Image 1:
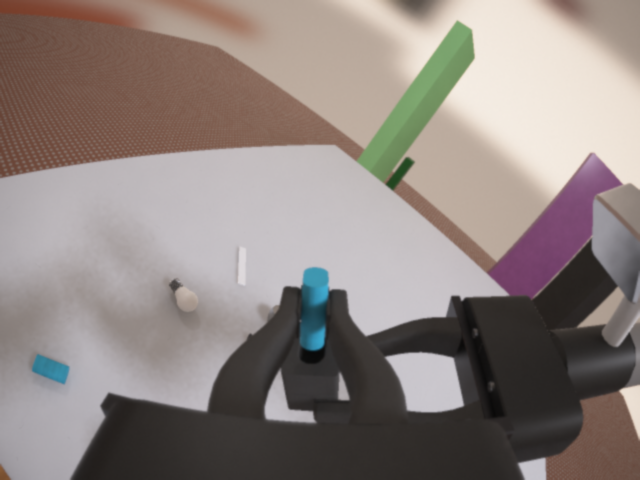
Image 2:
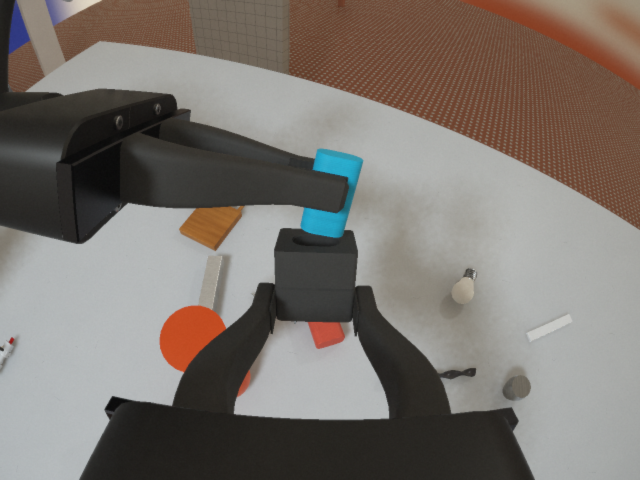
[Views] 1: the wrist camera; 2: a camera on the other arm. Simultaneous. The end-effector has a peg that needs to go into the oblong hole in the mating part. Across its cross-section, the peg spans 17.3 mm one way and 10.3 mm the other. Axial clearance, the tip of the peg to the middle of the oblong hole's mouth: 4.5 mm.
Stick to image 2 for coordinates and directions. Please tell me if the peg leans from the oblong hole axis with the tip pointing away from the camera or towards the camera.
away
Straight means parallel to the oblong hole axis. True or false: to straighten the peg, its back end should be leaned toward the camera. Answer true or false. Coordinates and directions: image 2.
false
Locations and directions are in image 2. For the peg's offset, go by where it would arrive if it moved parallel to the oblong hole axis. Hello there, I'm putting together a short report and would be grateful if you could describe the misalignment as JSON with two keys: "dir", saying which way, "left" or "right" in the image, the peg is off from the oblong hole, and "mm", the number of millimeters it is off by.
{"dir": "right", "mm": 2.0}
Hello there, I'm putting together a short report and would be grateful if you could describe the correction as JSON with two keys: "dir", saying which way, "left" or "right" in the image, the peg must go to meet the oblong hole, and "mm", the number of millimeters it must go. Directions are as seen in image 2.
{"dir": "left", "mm": 2.0}
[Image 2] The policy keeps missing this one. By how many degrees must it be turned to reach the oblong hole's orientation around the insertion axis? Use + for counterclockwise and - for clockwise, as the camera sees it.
-4°
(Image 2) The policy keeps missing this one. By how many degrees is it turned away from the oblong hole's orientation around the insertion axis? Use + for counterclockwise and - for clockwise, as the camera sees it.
4°
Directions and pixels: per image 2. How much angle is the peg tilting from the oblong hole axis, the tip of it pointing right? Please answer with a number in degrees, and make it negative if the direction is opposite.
-11
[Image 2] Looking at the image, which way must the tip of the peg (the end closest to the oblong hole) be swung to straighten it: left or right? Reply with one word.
right
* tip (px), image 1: (312, 337)
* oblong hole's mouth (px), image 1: (312, 347)
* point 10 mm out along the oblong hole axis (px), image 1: (311, 332)
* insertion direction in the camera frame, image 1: [0.03, 0.85, 0.53]
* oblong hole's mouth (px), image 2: (316, 239)
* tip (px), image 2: (321, 229)
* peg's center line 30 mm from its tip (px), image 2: (340, 156)
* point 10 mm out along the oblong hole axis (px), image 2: (317, 216)
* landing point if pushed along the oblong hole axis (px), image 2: (321, 240)
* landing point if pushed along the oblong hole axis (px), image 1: (312, 344)
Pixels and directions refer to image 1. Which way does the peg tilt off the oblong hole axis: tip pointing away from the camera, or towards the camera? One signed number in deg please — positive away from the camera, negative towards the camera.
-10
